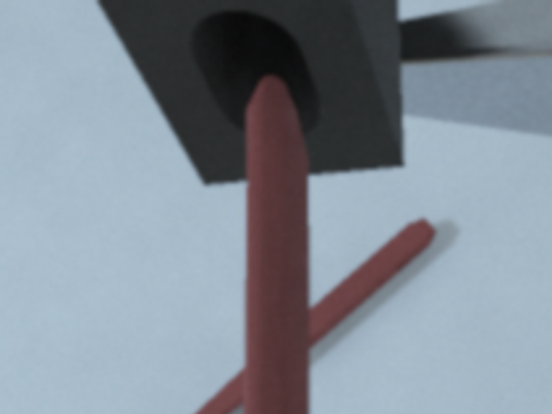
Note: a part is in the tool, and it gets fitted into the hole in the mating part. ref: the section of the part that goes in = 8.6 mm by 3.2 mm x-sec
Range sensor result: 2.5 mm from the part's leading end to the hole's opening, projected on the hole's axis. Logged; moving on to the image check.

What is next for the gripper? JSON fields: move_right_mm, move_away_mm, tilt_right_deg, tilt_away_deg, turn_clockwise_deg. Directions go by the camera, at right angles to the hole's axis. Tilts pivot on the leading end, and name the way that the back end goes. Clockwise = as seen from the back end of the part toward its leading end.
{"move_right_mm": -1.7, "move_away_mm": 0.8, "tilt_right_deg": 0, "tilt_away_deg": 0, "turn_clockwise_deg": 0}
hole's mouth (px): [259, 79]
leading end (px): [279, 99]
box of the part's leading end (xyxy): [260, 76, 297, 121]
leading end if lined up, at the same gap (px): [259, 103]
